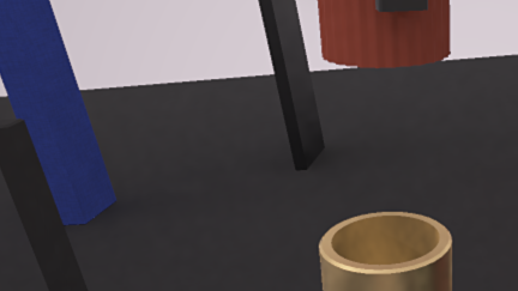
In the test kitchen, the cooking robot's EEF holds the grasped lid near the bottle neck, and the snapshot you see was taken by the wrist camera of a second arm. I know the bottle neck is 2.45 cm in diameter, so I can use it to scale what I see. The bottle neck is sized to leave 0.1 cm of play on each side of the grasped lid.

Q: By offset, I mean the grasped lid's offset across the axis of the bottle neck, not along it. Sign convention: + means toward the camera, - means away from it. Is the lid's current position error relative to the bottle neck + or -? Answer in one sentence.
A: The error is -.

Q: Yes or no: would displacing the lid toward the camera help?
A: Yes

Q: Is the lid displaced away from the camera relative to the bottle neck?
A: Yes

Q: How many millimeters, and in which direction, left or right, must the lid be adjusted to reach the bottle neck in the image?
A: 1.9 mm, left

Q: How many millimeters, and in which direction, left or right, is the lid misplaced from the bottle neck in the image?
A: 1.9 mm, right
